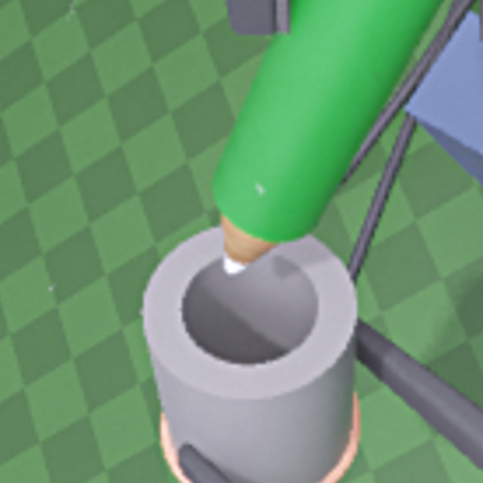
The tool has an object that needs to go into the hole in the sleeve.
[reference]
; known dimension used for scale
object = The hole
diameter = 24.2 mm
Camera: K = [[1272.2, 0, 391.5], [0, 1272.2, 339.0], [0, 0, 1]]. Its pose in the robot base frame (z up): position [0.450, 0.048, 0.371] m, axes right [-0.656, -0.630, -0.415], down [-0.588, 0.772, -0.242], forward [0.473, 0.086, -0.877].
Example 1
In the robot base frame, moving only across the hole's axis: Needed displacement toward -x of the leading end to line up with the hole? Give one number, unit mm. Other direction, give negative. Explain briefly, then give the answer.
Move to the right ≈ 2.5 mm, along [-0.53, -0.69, -0.48]
Move away from the viewer ≈ -0.1 mm, along [0.84, -0.51, -0.20]
x: 2.5 × -0.53 + -0.1 × 0.84 = -1.4 mm
Final answer: 1.4
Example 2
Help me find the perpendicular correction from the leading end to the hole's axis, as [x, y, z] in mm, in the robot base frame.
[-1.4, -1.7, -1.2]
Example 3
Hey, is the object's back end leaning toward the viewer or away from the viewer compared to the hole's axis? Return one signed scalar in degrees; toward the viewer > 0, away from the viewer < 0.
4
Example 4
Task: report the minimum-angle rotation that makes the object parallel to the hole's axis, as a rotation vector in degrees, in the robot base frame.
[-14, 12, 5]
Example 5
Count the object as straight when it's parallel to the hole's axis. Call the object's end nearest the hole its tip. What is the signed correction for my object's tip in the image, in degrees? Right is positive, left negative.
19°
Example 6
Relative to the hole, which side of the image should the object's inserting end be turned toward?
Right
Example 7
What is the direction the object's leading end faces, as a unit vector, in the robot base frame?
[0.32, 0.67, -0.66]
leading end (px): (231, 269)
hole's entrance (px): (250, 306)
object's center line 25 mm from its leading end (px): (274, 181)
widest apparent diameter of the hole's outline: 138 px
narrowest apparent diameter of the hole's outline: 113 px
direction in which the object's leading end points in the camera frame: [-0.36, 0.49, 0.79]
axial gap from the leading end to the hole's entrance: 11.5 mm
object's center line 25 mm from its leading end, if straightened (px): (220, 173)
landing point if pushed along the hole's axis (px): (236, 307)
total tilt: 19 degrees
